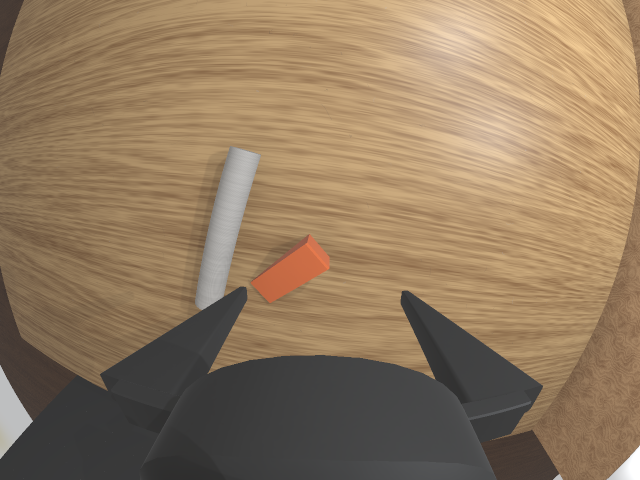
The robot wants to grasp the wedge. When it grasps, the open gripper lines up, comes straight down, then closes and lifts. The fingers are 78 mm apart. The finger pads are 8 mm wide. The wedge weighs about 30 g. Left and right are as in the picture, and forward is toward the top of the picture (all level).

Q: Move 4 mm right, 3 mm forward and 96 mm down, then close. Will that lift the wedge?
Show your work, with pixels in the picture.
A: Open fingertips: [282, 238] and [376, 241]
Their height above the table: 18 mm
Way in: clear.
The fingers overlap it by 11 mm from their tips.
They only catch its edge, so the first finger pushes it aside.
Answer: No

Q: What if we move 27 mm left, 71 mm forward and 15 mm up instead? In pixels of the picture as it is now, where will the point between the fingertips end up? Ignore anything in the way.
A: [255, 145]

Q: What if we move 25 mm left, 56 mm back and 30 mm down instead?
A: [287, 348]
